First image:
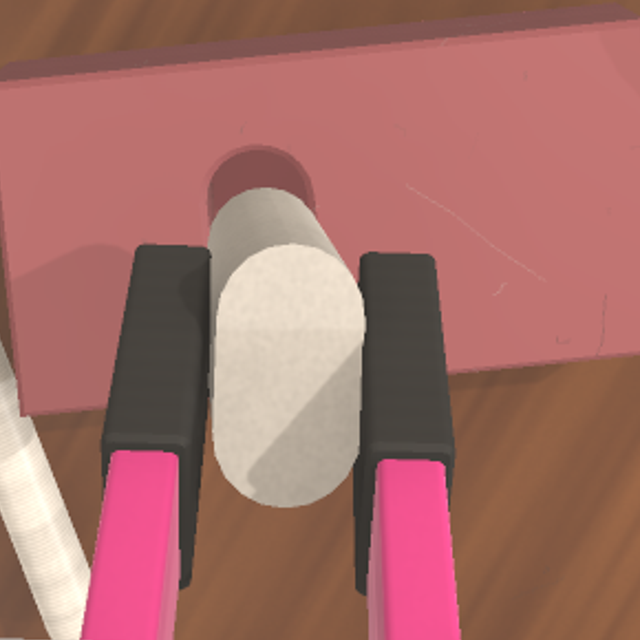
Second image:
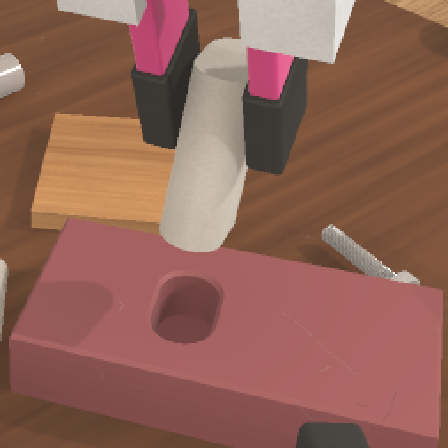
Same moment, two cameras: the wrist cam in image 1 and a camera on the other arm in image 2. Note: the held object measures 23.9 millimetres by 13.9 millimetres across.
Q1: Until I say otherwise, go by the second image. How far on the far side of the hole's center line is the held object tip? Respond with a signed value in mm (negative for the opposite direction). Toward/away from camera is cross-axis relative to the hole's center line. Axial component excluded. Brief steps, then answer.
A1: The second image: leading end at (197,224), hole at (185,305)
The first image: leading end at (263,286), hole at (260,236)
Let g be the gap along the axis, d the offset away from the second image's camera, and s the offset to the right in the second image
s ≈ 1.1 mm
In the second image it looks 18.1 mm out along the axis: 0.75 g + 0.66 d = 18.1
In the first image it looks 5.8 mm out along the axis: 0.29 g - 0.91 d - 0.3 s = 5.8
Solving: g = 23.5 mm, d = 0.7 mm
=> 0.7
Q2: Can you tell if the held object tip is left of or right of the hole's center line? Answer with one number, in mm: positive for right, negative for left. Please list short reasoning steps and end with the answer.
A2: Leading end at (197,224), hole at (185,305)
Gap along the axis ≈ 23.4 mm
Pushed straight in, it lands at (190,303)
Its miss has a component of 4.9 px right
Scale that way ≈ 4.33 px/mm
Offset = 4.9 / 4.33 = 1.1 mm
=> 1.1
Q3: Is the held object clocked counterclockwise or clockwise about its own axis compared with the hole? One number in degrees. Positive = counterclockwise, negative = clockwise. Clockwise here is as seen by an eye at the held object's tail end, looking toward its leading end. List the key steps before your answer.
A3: Across its leading end, its midline runs from (168,214) to (227,234)
Matched to the hole, that would run from (167,216) to (228,232)
So it's rolled about 8° clockwise
=> -8
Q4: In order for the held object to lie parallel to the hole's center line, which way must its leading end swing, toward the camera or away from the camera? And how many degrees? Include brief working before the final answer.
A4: Leading end at (197,224)
30 mm back along its center line: (224,105)
If it were straight, that would be at (207,111)
The difference has a component of 8.3 px away from the camera
At about 2.47 px/mm, that's 8.3 / 2.47 = 3.4 mm
Its tail end leans asin(3.4 / 30) = 7° that way, so its leading end points toward the camera
=> Away, 7 degrees
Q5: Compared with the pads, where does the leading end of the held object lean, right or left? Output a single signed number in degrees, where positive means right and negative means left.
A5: -5
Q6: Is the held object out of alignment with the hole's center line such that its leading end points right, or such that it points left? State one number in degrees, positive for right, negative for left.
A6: -6
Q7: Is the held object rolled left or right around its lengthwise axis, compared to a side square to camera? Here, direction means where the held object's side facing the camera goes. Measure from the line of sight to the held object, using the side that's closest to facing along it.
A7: Left
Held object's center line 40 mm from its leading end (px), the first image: (288,372)
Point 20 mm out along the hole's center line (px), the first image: (256,285)
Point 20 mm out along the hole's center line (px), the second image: (191,238)
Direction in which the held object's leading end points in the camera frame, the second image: [-0.09, 0.89, 0.46]
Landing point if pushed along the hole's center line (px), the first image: (266,229)
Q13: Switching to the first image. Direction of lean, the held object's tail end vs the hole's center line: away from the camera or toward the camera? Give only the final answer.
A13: Toward
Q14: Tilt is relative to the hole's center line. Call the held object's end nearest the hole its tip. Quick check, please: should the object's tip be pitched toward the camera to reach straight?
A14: Yes
